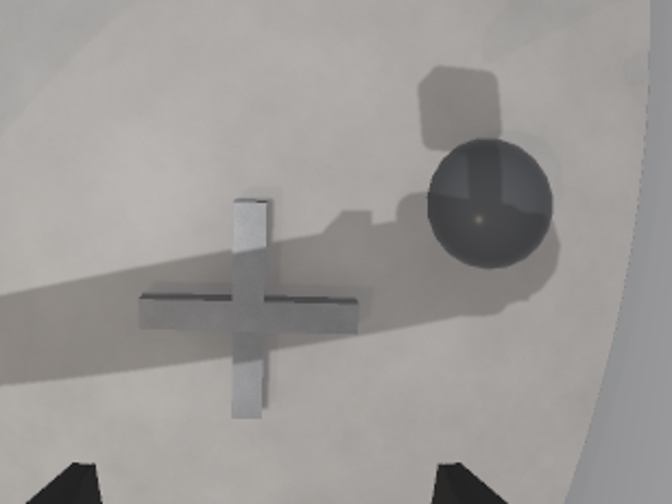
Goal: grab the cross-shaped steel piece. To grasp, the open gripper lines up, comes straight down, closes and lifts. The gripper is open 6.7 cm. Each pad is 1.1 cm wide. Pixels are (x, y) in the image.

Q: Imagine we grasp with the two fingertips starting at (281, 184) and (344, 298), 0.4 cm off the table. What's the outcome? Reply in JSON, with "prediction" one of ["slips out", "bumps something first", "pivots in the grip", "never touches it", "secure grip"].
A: {"prediction": "bumps something first"}
